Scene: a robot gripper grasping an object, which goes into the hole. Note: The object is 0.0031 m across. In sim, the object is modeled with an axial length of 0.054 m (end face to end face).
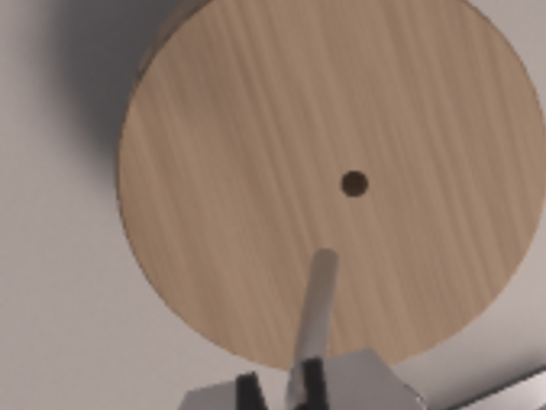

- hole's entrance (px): [354, 184]
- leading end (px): [326, 259]
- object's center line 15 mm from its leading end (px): [313, 328]
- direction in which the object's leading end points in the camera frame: [0.17, -0.34, 0.92]
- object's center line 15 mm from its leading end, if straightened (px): [340, 313]
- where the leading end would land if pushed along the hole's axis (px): [310, 200]
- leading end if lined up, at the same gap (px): [377, 240]
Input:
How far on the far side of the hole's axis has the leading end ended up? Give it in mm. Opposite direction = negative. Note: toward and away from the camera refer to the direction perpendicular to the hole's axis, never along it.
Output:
0.3
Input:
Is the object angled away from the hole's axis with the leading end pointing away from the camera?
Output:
no
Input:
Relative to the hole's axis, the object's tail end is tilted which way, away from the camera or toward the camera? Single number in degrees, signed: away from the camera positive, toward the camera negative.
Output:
3
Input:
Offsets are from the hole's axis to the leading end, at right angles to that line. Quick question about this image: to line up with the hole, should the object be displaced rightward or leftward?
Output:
It should be displaced rightward.
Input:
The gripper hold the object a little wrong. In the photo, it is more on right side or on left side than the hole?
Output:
Left side
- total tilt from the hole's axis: 12 degrees
